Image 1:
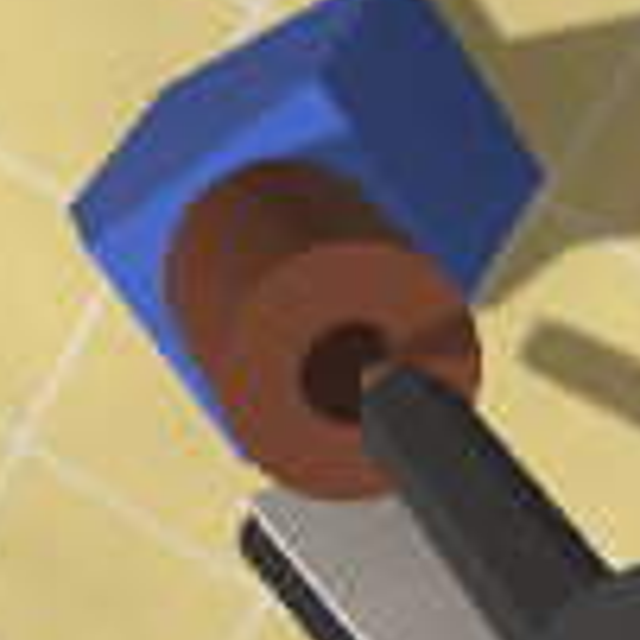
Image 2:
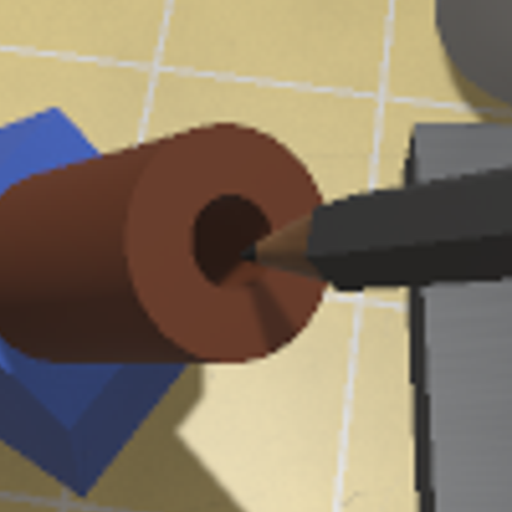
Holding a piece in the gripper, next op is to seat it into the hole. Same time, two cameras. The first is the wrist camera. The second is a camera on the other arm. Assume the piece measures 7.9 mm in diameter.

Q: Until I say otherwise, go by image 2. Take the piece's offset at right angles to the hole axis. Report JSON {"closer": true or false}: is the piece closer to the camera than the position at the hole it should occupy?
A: {"closer": false}
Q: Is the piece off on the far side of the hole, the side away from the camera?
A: Yes
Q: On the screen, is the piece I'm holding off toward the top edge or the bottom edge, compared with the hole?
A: bottom
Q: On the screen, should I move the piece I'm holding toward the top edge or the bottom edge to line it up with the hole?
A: top
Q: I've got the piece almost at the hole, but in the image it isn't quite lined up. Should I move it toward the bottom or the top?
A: top
